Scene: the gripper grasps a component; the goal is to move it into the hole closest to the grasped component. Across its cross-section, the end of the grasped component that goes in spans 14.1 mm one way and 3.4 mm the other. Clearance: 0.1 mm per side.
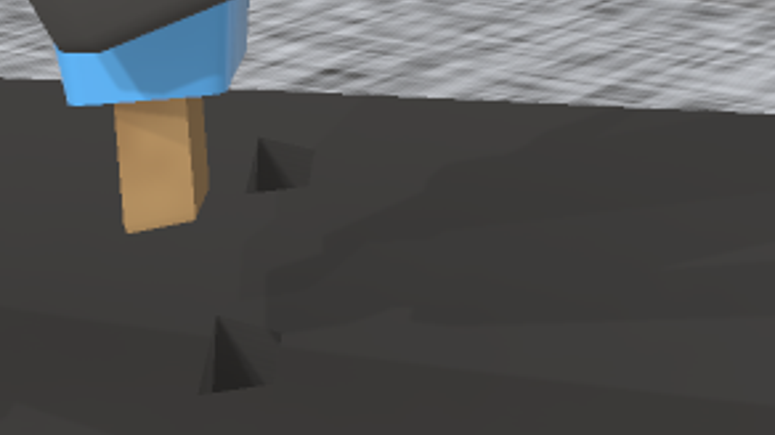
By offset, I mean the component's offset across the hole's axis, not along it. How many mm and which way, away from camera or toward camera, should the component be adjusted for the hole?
2.4 mm toward the camera.

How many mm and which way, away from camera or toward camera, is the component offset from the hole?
2.4 mm away from the camera.

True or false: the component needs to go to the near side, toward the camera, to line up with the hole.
True

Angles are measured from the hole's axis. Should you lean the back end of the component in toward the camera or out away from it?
toward

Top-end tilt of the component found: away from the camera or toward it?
The top end is tilted 5° away from the camera.

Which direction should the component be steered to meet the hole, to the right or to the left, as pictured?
It should be steered to the right.

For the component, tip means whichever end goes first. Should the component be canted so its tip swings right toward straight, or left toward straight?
Left

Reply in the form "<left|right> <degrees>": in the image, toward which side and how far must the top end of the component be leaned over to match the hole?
right 7
